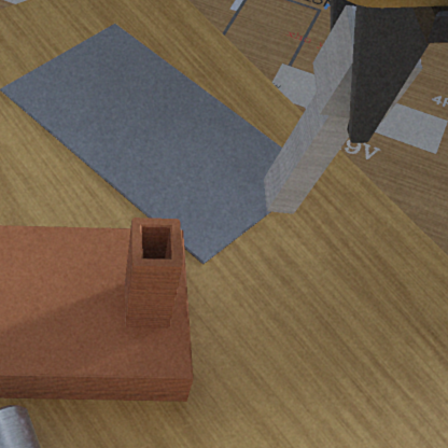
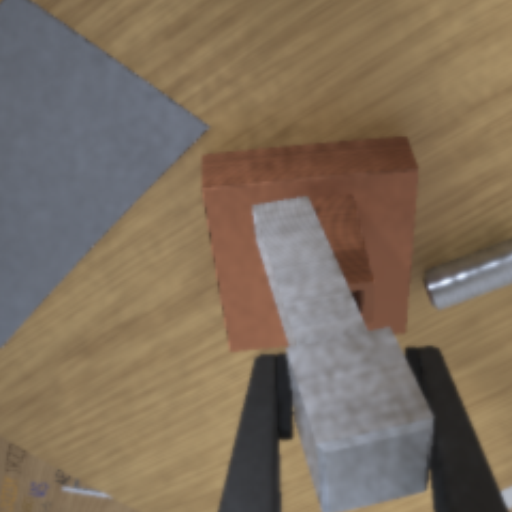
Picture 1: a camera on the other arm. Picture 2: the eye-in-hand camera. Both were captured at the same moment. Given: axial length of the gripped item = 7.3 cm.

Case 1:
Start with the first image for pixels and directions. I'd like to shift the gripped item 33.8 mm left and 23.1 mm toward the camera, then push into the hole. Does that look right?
No. Swing the gripped item's tail end 9 degrees left and 5 degrees away from the camera, pivoting on its tip. Then make that move, and slide it straight in.
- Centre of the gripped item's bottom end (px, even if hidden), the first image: (277, 197)
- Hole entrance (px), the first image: (156, 241)
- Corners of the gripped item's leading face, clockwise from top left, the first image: (265, 181), (288, 183), (291, 213), (267, 210)
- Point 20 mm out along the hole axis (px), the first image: (163, 201)
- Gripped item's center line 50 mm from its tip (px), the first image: (344, 96)
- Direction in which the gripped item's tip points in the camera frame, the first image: [-0.16, 0.43, 0.89]
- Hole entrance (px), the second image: (338, 306)
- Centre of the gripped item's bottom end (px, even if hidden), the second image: (281, 216)
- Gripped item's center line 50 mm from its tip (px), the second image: (338, 368)
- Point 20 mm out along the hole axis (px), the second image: (349, 364)
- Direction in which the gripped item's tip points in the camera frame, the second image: [-0.25, -0.61, 0.76]
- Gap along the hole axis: 7.5 mm
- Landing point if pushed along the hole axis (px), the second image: (278, 195)
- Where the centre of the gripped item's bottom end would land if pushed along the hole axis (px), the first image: (272, 211)
